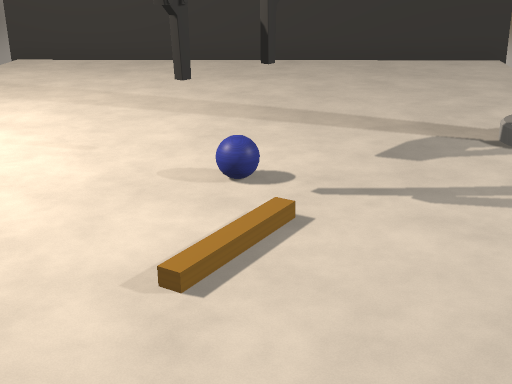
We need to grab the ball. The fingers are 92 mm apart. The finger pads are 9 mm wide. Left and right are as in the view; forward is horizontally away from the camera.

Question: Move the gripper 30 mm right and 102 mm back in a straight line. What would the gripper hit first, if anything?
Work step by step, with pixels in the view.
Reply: Path of the gripper's tip: (228, 70) to (266, 93)
Height above the table: 92 mm to 92 mm
Nothing is in the way.
Answer: Nothing
